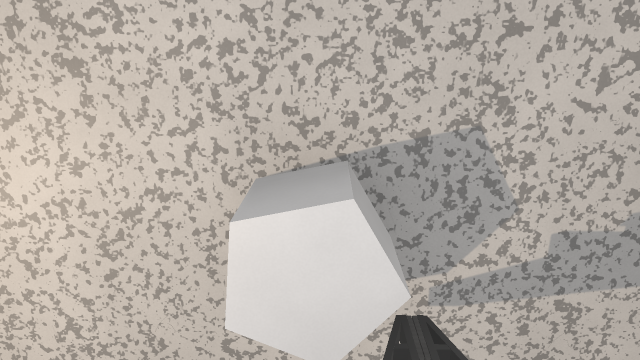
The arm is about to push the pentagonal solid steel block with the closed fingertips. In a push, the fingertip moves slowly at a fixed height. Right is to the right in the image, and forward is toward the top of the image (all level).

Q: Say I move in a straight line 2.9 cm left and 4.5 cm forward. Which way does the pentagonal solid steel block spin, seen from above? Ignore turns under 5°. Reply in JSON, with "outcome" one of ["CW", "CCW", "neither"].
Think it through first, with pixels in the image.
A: The push goes from [410, 324] to [339, 217].
In the image, it goes mostly up.
The center of mass is at [312, 253]. Projected to the push's height, it's at [313, 243].
The push's line passes right of the center of mass.
Pushing up, right of the center of mass, turns it counterclockwise.
Answer: {"outcome": "CCW"}
